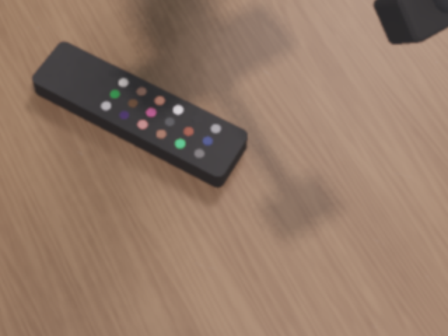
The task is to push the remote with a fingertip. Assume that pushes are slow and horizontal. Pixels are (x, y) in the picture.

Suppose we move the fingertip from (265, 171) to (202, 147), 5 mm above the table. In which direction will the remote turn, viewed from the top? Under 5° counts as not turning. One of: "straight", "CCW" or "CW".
straight
